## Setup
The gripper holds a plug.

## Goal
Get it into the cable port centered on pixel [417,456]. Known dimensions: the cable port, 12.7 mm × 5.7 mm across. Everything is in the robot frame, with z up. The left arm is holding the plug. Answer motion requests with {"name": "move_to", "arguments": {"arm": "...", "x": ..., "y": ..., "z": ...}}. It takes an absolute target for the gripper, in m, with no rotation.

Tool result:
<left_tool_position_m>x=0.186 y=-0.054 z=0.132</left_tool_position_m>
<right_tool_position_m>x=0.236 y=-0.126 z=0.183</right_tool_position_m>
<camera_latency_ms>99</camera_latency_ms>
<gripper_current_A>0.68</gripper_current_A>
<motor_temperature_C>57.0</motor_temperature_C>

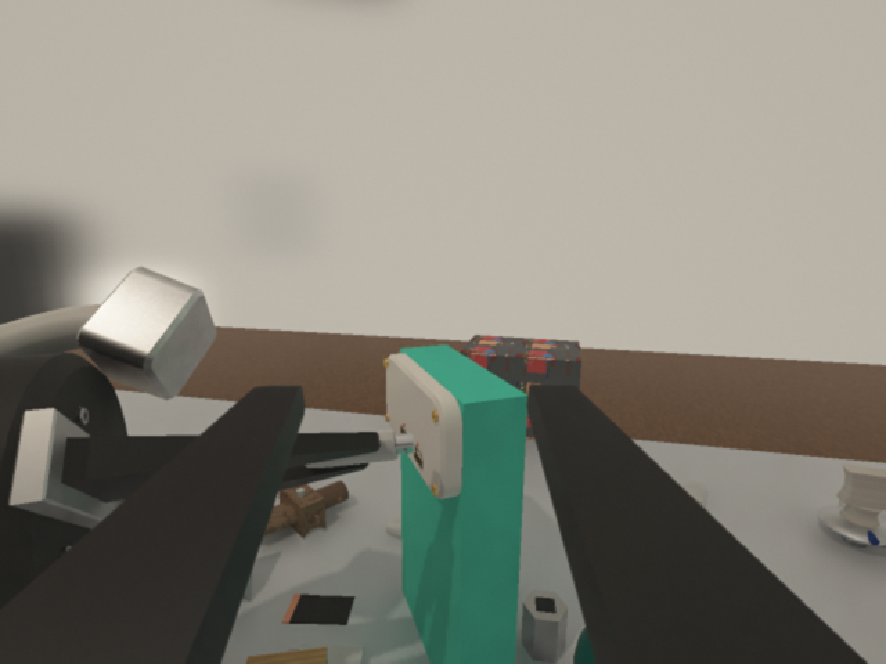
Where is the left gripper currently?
x=0.186 y=-0.054 z=0.132
